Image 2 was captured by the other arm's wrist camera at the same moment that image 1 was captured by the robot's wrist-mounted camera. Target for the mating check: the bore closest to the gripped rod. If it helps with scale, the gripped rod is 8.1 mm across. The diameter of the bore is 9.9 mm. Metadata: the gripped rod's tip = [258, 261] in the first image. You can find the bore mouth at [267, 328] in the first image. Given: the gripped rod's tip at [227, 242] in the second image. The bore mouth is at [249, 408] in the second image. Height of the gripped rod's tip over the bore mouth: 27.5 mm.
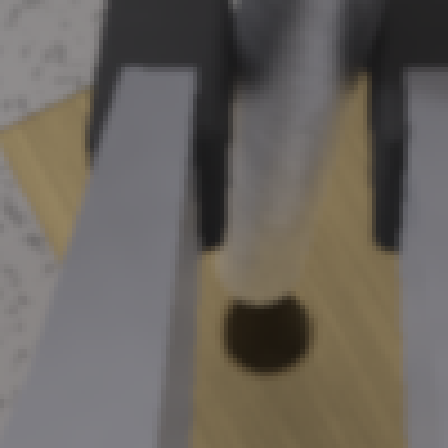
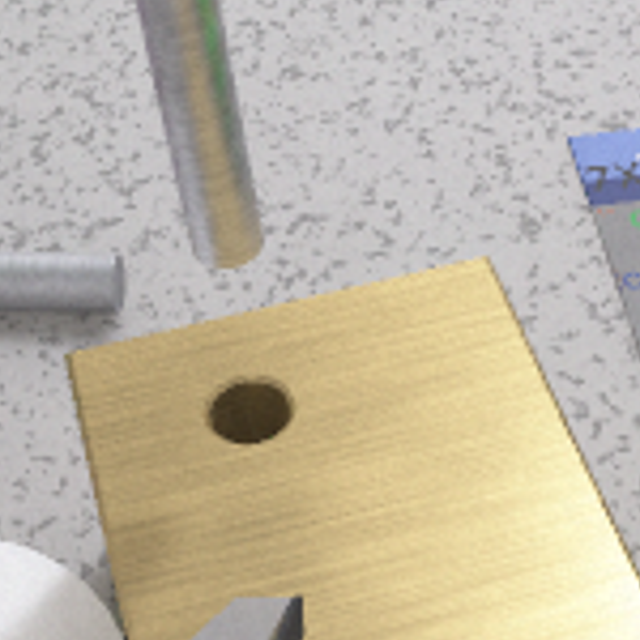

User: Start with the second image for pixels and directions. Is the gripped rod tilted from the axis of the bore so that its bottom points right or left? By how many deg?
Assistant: right, 3°
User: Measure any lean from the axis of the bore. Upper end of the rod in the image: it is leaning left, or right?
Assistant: left
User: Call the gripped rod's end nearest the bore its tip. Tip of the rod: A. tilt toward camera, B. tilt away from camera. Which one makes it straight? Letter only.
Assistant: A
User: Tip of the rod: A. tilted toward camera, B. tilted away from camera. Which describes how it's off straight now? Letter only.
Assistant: B
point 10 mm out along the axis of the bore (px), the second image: [240, 353]
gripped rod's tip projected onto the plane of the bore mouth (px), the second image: [251, 406]
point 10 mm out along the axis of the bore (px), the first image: [266, 307]
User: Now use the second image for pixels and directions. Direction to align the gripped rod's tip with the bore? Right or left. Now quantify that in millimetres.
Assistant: left, 0.4 mm
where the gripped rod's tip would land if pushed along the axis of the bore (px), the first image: [263, 327]
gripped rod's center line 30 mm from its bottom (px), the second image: [184, 32]
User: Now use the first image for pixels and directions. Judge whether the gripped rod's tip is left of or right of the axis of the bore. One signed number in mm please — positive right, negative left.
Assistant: -0.5
